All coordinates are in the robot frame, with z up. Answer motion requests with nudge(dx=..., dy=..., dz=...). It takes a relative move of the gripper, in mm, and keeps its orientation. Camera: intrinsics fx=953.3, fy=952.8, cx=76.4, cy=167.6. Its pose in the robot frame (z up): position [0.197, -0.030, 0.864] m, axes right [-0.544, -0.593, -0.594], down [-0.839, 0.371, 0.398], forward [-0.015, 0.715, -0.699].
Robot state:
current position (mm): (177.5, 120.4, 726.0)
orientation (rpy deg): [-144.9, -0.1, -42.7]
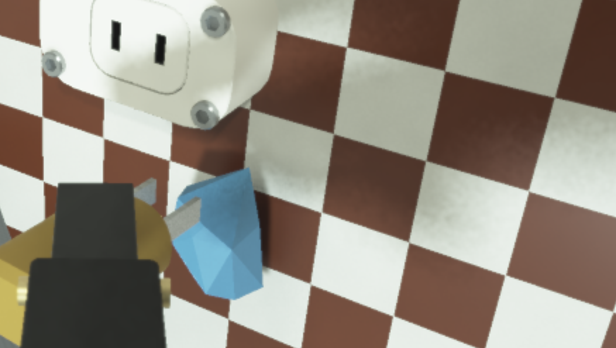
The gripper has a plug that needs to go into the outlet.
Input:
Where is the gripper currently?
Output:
(177.5, 120.4, 726.0)

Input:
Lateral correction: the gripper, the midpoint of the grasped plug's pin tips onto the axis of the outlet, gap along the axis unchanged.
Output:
nudge(dx=35.8, dy=-4.7, dz=0.0)
